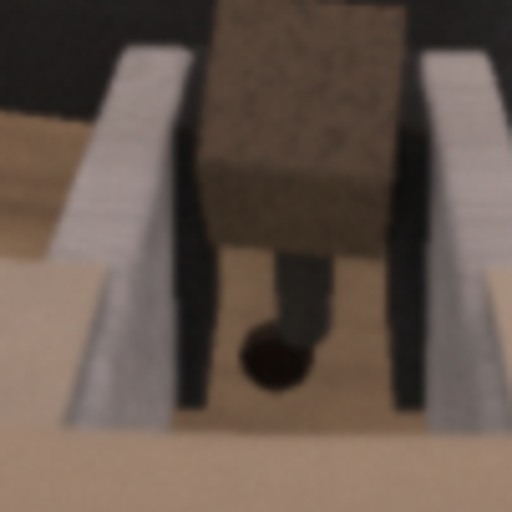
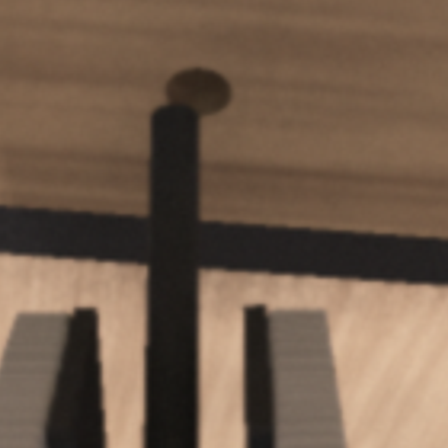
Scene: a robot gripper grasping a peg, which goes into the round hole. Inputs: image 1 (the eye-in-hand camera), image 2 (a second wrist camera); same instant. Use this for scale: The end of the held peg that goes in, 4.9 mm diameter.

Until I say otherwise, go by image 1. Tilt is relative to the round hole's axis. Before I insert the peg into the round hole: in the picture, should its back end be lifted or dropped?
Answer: Dropped
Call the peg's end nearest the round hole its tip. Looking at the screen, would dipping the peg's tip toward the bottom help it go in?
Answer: No
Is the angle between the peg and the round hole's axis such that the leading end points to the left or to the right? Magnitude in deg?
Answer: Right, 2°
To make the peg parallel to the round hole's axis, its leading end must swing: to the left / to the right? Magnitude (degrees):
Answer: Left, 2°
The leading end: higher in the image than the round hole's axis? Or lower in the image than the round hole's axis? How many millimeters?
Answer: Higher, 3.0 mm
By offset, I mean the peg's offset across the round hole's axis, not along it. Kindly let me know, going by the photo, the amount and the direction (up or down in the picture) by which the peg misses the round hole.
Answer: Up, 3.0 mm
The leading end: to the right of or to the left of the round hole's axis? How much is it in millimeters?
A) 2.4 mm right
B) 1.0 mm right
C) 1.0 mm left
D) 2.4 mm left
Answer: A
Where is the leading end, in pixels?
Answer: (304, 322)
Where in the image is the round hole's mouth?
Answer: (276, 355)
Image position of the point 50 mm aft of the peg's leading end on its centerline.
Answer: (303, 137)
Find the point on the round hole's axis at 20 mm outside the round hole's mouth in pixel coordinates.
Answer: (283, 335)
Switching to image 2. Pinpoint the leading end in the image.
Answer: (175, 118)
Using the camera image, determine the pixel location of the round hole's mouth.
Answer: (198, 92)
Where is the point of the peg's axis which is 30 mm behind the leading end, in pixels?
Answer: (171, 394)
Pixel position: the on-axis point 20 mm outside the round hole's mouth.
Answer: (187, 250)
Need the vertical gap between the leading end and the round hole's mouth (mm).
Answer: 0.5 mm
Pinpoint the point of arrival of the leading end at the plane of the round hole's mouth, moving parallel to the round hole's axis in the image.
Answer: (175, 114)
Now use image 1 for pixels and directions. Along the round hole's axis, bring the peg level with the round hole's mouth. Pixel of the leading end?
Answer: (304, 322)
